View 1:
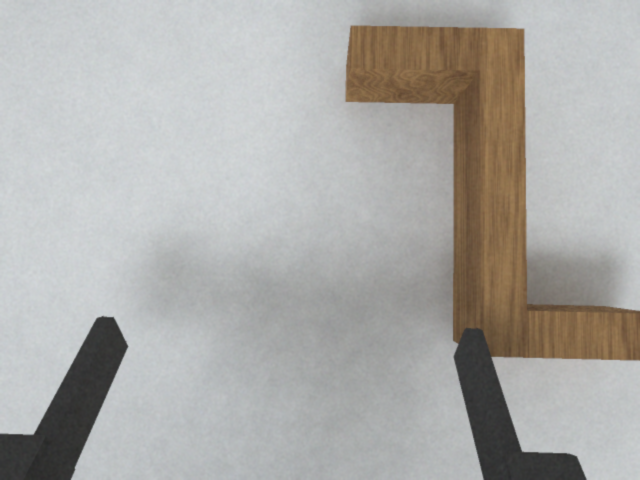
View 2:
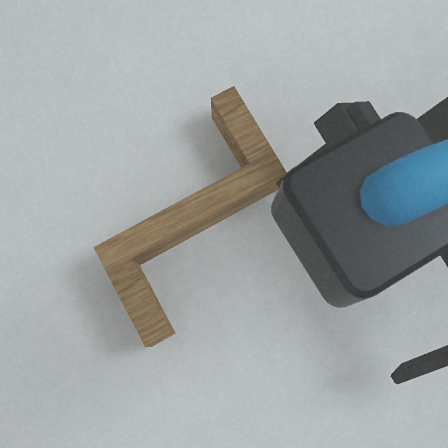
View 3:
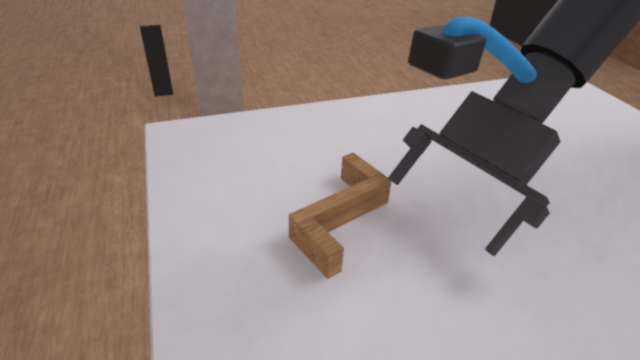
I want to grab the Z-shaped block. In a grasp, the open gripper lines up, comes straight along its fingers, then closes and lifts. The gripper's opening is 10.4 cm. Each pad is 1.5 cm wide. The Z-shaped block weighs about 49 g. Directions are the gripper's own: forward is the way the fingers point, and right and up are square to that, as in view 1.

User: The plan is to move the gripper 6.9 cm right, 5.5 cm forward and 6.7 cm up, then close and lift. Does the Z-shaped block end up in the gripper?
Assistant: No.

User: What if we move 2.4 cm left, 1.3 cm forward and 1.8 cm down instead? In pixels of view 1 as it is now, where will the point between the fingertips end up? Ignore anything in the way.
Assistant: (228, 333)

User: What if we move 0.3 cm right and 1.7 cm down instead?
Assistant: (299, 365)
